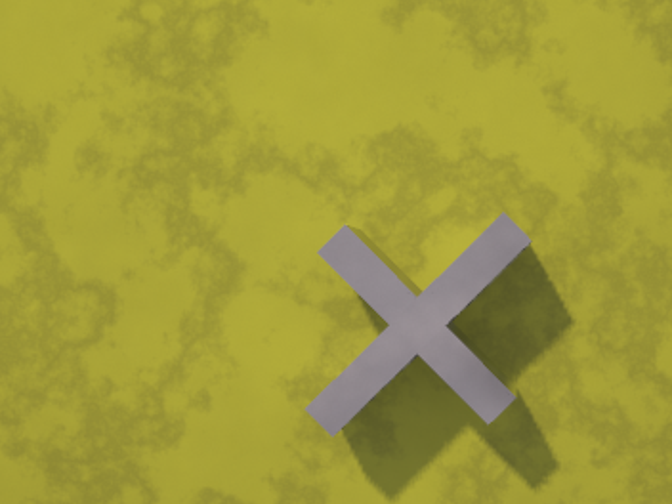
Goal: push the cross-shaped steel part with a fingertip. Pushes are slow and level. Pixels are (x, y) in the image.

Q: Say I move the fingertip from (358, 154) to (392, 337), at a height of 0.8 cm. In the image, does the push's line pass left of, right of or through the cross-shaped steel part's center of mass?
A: Left of it

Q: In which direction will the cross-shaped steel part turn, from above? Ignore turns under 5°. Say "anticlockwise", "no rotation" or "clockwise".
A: anticlockwise
